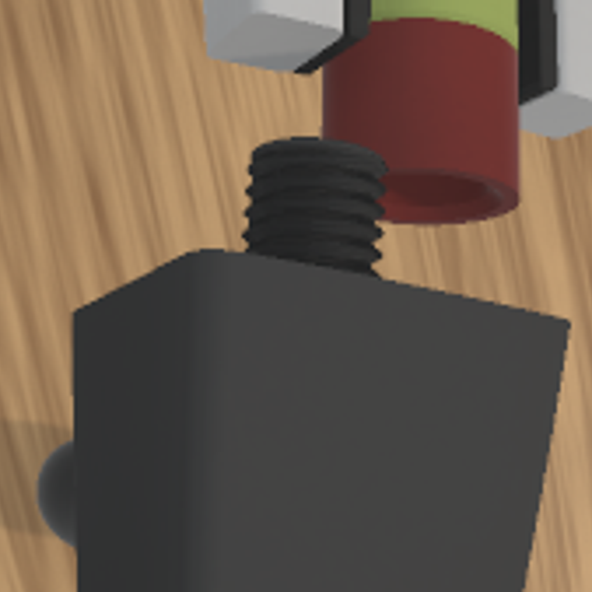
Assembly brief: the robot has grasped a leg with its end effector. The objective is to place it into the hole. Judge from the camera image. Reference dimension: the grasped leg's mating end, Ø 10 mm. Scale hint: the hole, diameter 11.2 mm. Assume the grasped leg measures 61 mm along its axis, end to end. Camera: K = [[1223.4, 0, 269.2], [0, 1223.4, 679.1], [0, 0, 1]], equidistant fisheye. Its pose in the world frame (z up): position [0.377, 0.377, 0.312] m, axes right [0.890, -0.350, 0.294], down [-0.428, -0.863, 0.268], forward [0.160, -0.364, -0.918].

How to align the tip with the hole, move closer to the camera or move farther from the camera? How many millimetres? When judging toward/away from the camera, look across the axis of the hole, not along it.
11.6 mm farther
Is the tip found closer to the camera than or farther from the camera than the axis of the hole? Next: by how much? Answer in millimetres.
11.6 mm closer
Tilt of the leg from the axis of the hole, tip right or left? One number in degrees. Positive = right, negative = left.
3
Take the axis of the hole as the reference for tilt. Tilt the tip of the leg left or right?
Left
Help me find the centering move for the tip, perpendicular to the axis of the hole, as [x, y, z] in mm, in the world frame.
[9.7, -6.2, -7.8]
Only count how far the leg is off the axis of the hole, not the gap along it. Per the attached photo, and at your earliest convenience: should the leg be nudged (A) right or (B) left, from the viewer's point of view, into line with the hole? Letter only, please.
A
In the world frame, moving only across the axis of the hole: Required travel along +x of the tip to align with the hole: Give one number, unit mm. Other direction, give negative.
9.7
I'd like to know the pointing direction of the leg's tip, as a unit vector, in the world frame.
[0.47, 0.87, -0.14]
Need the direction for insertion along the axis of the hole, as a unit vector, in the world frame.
[0.43, 0.89, -0.17]
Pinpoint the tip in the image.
(318, 158)
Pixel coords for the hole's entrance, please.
(420, 198)
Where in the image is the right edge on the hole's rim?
(490, 201)
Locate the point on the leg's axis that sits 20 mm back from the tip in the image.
(298, 435)
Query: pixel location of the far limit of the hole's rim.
(417, 217)
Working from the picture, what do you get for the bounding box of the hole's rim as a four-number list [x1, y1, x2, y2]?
[350, 177, 490, 217]
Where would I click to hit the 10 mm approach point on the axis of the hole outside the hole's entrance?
(418, 319)
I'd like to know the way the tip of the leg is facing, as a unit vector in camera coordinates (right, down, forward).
[0.07, -0.99, -0.11]
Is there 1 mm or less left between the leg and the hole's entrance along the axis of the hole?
yes
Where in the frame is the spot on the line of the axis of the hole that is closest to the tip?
(420, 206)
